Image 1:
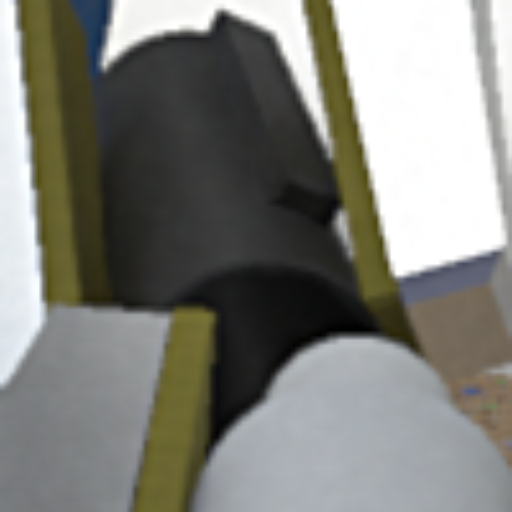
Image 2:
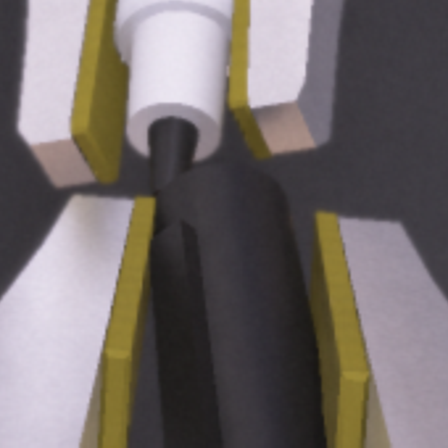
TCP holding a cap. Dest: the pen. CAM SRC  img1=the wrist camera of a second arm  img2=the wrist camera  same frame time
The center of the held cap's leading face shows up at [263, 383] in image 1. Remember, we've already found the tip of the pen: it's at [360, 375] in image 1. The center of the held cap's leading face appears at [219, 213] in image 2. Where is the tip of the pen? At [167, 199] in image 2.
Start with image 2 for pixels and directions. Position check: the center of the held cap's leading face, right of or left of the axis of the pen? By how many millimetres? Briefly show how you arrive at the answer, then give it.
Leading end at [219, 213], pen at [167, 199]
Gap along the axis ≈ 1.7 mm
Pushed straight on, it lands at [220, 200]
Its miss has a component of 52.3 px right
Scale that way ≈ 8.69 px/mm
Offset = 52.3 / 8.69 = 6.0 mm
Final answer: 6.0 mm right
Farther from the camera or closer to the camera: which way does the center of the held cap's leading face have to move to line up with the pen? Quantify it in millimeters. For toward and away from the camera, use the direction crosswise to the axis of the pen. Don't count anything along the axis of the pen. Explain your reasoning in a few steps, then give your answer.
Image 2: leading end at [219, 213], pen at [167, 199]
Image 1: leading end at [263, 383], pen at [360, 375]
Let g be the gap along the axis, d the offset away from image 2's camera, and s the offset to the right in image 2
s ≈ 6.0 mm
In image 2 it looks 1.0 mm out along the axis: 0.81 g + 0.59 d - 0.01 s = 1.0
In image 1 it looks -0.7 mm out along the axis: 0.35 g - 0.89 d - 0.29 s = -0.7
Solving: g = 1.7 mm, d = -0.5 mm
Final answer: 0.5 mm farther
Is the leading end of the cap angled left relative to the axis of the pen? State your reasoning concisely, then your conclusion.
Leading end at [219, 213]
20 mm back along its center line: [240, 361]
If it were straight, that would be at [210, 378]
The difference has a component of 28.3 px right
At about 9.83 px/mm, that's 28.3 / 9.83 = 2.9 mm
Its tail end leans asin(2.9 / 20) = 8° that way, so its leading end points left
Final answer: Yes
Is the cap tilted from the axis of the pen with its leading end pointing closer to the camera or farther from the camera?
Farther
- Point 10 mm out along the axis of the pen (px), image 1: [360, 318]
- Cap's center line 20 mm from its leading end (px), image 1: [221, 250]
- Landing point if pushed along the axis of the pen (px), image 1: [262, 393]
